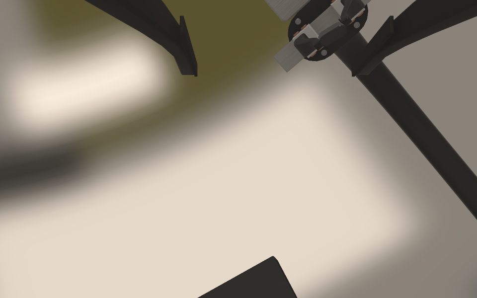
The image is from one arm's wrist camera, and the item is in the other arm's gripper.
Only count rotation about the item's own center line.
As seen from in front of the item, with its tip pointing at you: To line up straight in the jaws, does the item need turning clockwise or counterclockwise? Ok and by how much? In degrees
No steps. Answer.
counterclockwise, 9°
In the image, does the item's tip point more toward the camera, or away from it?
toward
